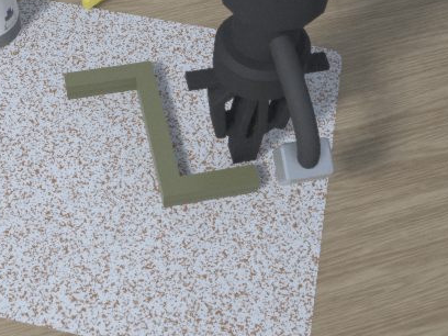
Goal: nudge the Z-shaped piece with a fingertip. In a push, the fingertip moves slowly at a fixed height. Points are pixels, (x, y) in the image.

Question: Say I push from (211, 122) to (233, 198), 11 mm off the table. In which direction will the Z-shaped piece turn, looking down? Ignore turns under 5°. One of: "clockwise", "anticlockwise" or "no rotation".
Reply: clockwise
